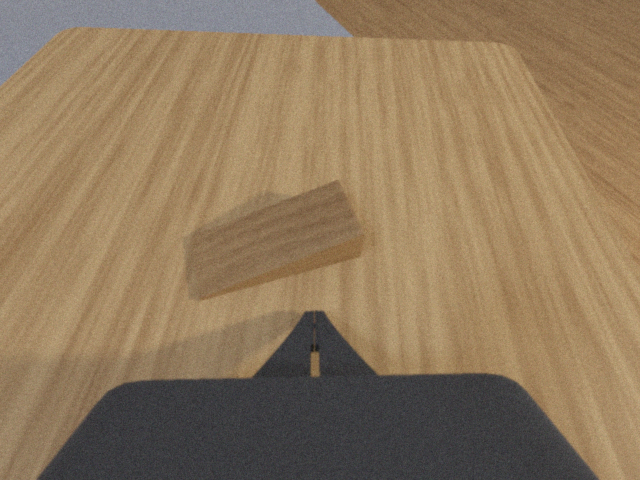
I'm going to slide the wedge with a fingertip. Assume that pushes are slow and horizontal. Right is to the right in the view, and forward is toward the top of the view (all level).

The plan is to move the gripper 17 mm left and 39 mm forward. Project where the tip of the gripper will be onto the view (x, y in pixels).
[283, 246]

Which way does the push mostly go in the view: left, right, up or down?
up

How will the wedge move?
It slides, and turns clockwise by about 20° (seen from above).

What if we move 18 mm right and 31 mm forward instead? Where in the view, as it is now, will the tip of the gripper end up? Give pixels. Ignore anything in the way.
[347, 259]

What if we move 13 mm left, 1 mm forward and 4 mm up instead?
[286, 309]
